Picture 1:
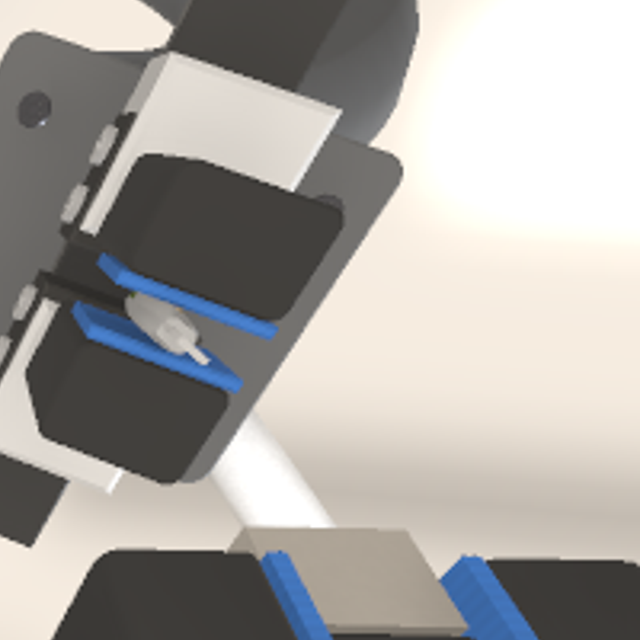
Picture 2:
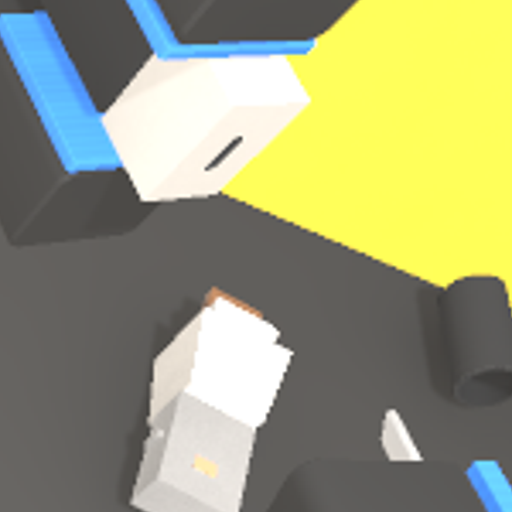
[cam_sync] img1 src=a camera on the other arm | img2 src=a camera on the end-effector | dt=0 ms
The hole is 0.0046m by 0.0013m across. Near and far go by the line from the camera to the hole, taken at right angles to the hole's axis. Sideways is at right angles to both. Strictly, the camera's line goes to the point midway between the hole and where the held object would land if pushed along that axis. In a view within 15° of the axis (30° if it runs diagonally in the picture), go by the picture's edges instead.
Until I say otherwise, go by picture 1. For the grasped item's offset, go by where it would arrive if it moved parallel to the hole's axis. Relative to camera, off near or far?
Far
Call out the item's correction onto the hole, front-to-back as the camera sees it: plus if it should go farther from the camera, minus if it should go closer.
-1 mm
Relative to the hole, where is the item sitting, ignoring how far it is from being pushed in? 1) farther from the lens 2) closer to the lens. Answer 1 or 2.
1
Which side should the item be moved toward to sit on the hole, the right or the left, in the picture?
left
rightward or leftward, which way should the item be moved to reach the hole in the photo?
leftward
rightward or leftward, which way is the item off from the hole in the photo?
rightward
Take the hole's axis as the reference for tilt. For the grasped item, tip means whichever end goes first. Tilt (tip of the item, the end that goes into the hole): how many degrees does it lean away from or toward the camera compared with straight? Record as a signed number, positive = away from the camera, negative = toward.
-28.6°
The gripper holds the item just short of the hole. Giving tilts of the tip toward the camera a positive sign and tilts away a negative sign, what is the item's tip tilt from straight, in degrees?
+28.6°
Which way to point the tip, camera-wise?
Away from the camera.
